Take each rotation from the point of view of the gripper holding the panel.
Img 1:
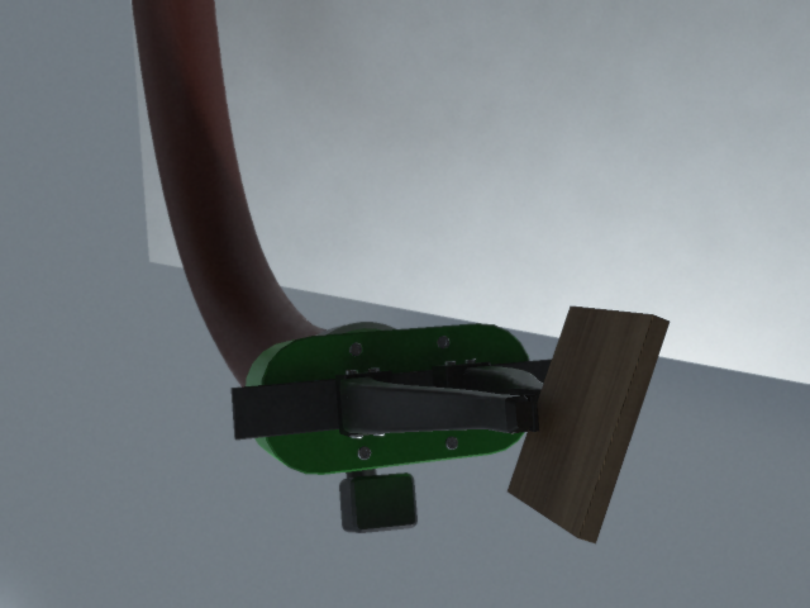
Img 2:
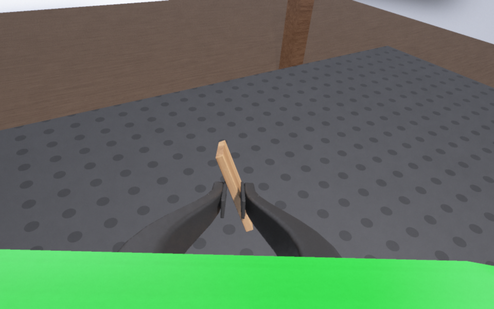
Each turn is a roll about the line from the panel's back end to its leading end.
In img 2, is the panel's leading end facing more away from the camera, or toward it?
Away
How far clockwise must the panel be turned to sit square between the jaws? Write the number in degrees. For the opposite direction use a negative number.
23
